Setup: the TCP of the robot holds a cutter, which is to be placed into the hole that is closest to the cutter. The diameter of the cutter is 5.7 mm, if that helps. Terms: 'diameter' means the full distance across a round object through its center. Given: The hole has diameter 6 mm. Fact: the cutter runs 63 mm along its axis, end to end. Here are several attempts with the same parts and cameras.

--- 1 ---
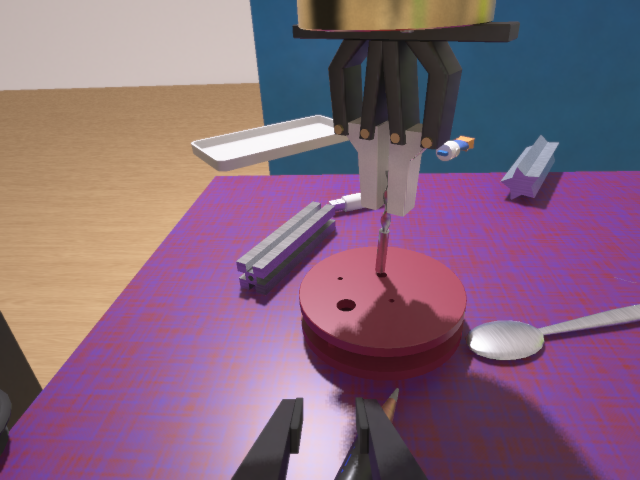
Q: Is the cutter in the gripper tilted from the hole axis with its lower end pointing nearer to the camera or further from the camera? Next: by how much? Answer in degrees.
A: Further, 3 deg
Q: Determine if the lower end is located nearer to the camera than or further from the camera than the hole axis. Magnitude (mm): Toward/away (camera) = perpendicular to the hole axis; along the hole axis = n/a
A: Further, 2.0 mm
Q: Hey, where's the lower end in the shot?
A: (379, 271)

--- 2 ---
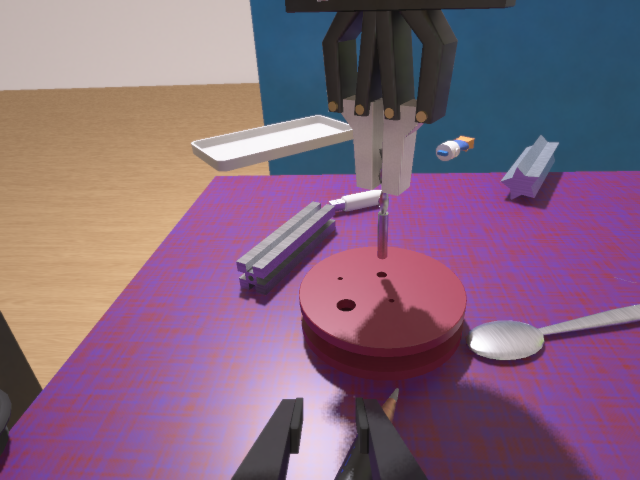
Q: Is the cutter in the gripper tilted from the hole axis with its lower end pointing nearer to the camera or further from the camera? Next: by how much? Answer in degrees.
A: 0 deg
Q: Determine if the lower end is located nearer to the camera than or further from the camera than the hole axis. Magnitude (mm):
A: 0.0 mm
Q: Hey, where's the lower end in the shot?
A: (382, 257)

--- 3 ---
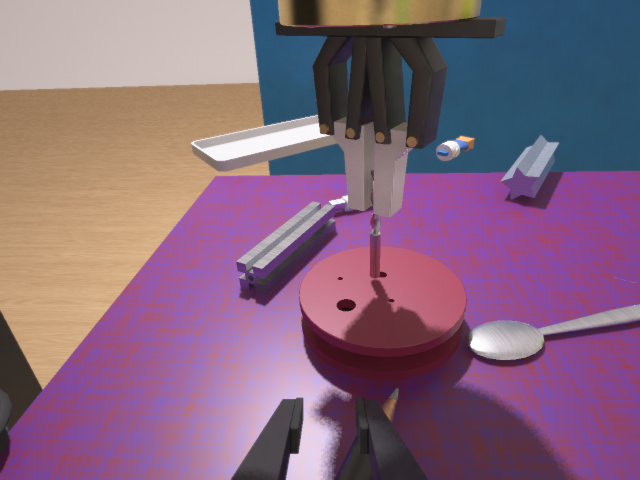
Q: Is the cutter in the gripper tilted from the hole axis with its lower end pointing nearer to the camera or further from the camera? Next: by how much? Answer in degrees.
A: 0 deg
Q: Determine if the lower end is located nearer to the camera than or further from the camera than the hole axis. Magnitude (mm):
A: Nearer, 5.9 mm
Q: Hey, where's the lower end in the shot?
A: (374, 276)
